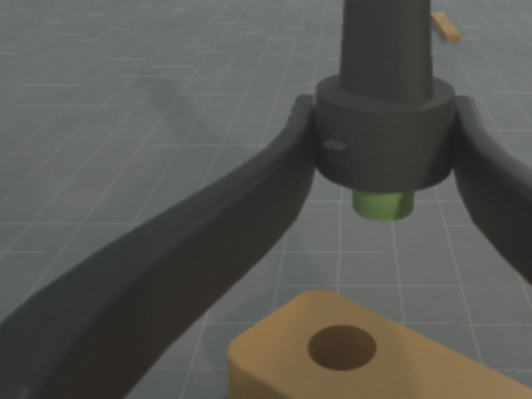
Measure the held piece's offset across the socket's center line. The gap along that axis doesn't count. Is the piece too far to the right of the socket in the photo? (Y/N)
Y
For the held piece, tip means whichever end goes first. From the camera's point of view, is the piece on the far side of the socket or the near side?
The far side
